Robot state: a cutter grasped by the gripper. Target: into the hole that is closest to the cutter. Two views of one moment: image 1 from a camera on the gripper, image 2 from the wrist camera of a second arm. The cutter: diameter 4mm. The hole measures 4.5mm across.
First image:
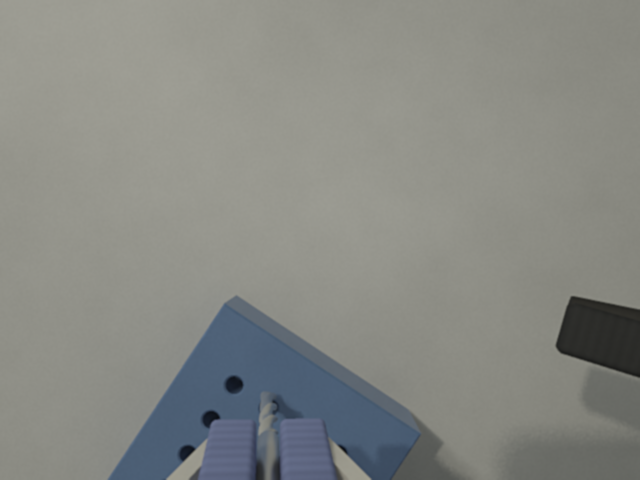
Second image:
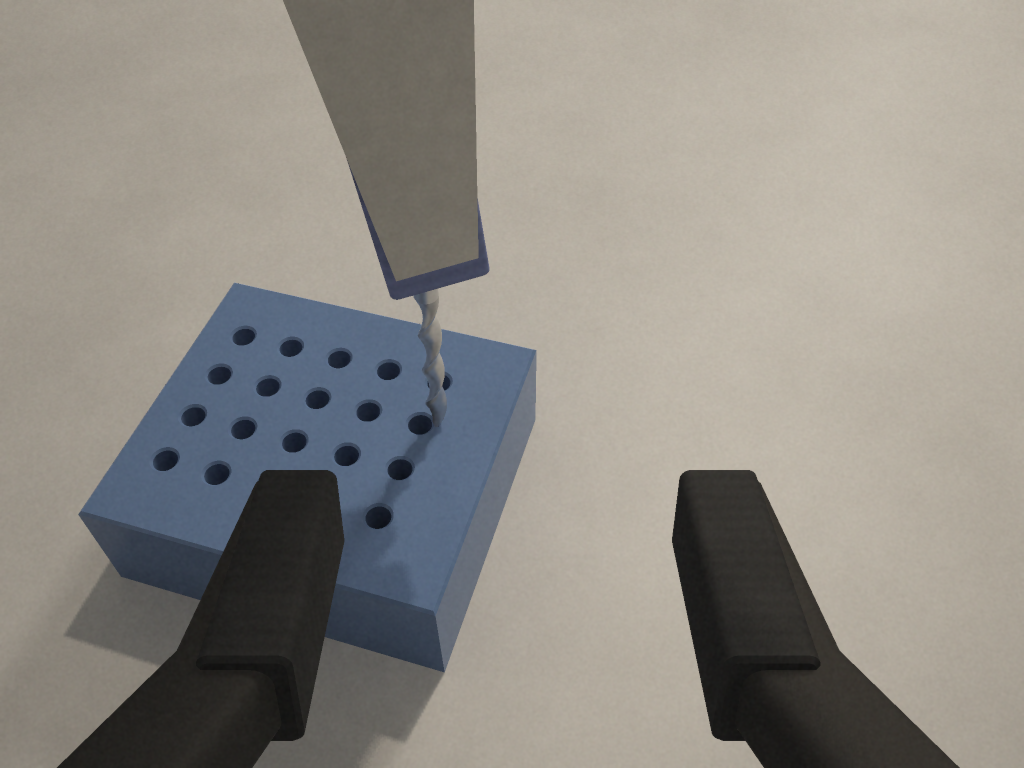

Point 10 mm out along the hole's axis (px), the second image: [415, 389]
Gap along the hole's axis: 0.3 mm
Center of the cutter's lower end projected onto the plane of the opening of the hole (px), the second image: [437, 418]
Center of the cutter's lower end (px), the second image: [437, 417]
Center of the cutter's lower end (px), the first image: [268, 395]

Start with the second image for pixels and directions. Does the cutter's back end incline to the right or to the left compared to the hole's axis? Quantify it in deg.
1° right
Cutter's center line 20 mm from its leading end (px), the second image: [431, 354]
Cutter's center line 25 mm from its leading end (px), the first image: [268, 424]

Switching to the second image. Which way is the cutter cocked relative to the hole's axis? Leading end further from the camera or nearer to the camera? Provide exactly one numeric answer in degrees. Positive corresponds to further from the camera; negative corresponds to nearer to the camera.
4
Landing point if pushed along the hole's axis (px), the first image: [268, 395]
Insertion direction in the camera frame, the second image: [0.01, 0.62, 0.78]
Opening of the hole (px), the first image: [268, 408]
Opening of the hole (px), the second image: [419, 423]

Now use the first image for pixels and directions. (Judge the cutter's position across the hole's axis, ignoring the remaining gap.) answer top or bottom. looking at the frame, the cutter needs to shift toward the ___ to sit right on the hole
bottom

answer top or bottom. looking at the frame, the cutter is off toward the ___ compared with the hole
top
